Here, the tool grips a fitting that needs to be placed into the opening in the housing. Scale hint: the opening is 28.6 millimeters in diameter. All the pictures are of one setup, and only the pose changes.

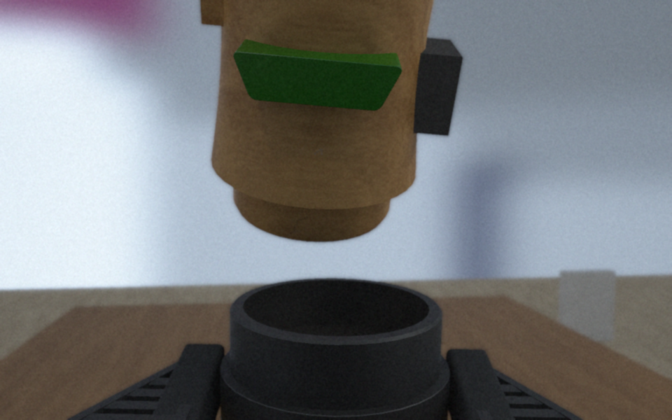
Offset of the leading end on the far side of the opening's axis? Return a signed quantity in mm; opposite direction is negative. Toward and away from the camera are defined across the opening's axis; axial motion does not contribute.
16

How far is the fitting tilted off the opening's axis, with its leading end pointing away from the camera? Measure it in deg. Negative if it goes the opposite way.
19.7

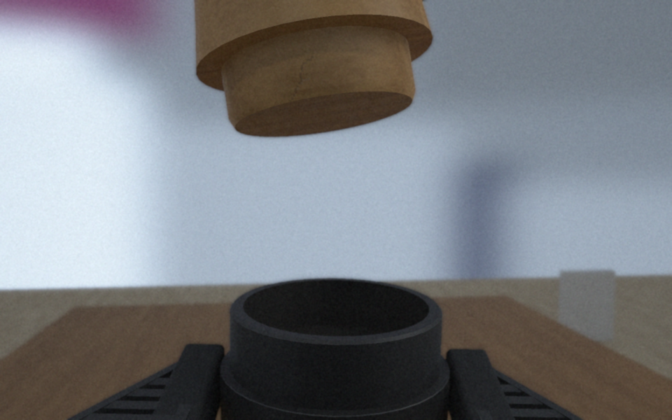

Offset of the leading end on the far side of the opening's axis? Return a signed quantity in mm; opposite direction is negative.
-1

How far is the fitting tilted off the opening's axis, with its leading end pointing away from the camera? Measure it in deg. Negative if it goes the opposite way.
-10.9

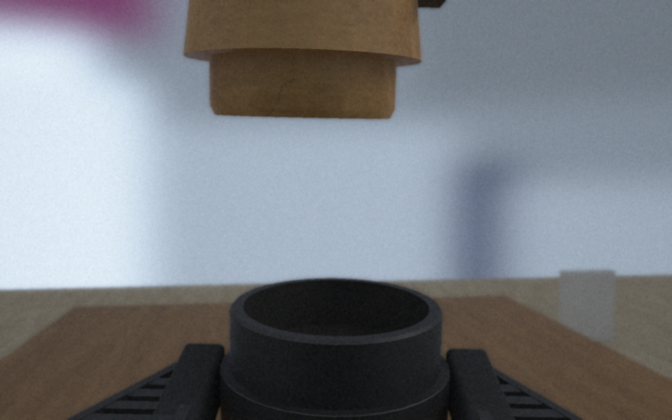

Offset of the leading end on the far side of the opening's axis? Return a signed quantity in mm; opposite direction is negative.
2

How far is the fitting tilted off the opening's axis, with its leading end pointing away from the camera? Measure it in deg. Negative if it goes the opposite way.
1.5

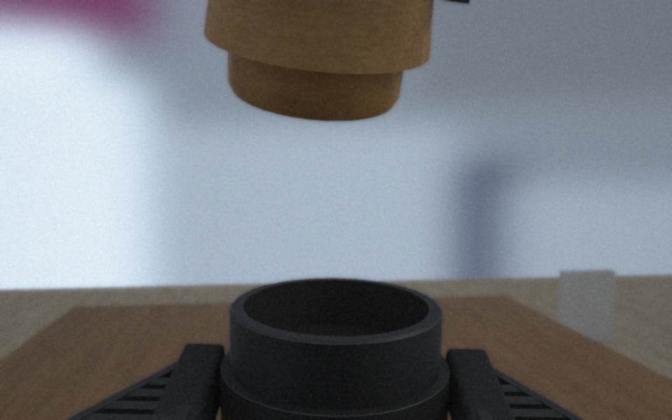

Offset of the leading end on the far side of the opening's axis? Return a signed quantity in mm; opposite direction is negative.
9

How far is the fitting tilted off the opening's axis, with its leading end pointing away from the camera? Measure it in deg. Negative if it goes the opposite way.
20.9

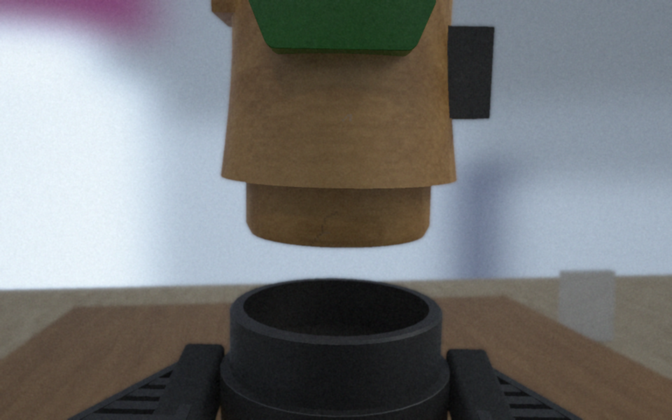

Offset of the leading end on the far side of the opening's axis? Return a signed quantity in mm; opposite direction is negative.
0

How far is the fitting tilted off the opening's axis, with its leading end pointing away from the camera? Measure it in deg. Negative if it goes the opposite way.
0.0

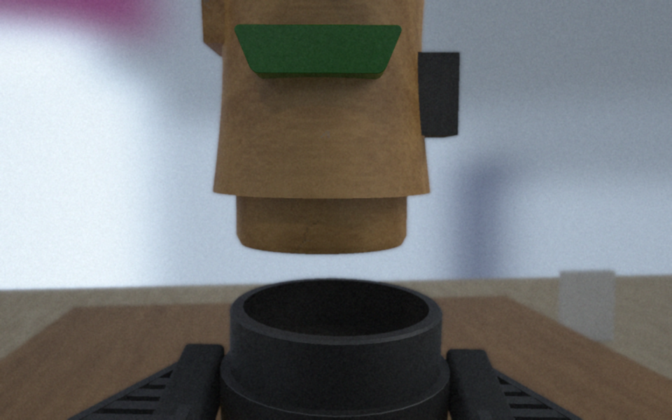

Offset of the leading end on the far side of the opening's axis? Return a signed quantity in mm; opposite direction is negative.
6

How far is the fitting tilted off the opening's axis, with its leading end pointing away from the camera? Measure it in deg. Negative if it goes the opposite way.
-3.0

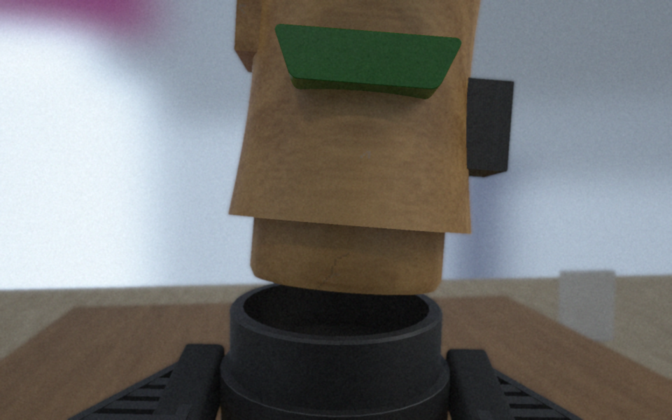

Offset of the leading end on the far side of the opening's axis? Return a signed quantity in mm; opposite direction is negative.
-5

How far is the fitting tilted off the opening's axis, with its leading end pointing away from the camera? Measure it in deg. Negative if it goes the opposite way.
-8.9

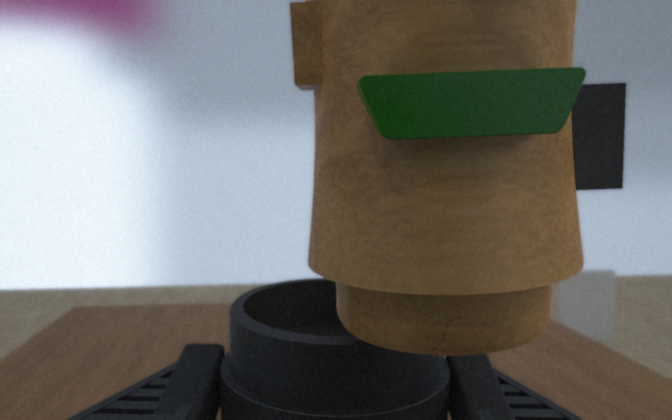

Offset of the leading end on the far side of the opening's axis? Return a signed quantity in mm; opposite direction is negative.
-11

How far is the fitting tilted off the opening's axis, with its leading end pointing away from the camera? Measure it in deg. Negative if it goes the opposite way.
0.7
